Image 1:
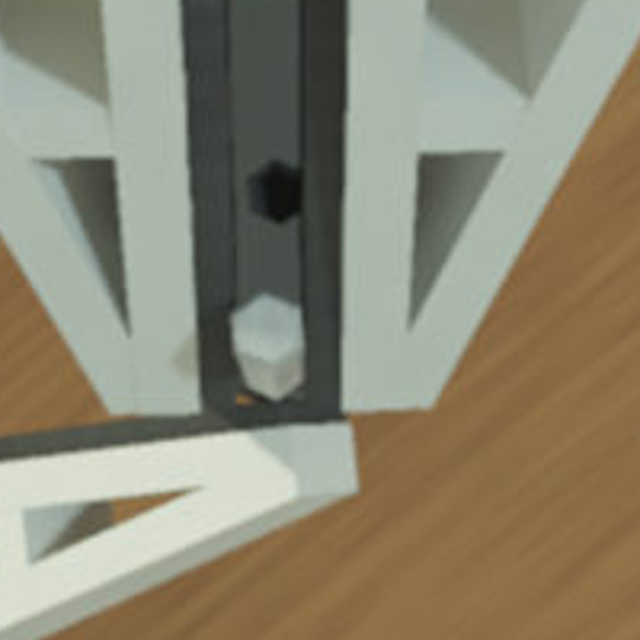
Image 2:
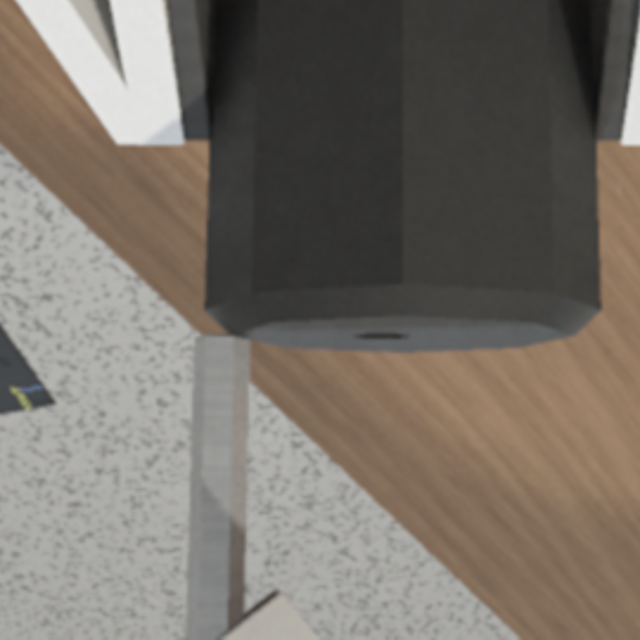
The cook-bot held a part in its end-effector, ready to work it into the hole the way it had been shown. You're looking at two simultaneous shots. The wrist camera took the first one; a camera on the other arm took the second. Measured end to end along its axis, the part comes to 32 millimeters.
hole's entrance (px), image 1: [278, 191]
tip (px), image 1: [274, 368]
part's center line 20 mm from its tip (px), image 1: [270, 346]
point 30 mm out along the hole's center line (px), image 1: [279, 116]
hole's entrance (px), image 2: [381, 336]
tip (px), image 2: [222, 336]
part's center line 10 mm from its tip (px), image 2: [218, 484]
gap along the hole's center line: 0 mm
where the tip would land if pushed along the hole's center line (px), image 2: [222, 334]
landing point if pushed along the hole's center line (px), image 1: [274, 368]

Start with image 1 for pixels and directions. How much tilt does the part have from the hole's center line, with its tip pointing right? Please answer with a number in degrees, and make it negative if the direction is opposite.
1

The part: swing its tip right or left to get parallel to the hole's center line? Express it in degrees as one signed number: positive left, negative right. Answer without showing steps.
1

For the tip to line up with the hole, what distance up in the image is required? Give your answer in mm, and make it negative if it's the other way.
11
